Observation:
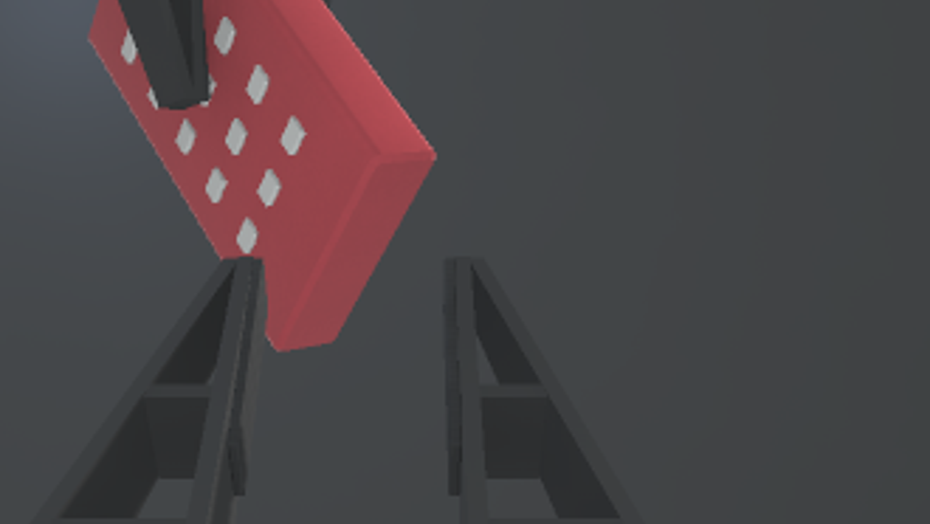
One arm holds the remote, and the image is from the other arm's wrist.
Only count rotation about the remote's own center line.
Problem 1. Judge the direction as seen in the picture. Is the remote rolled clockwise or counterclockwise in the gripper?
Counterclockwise
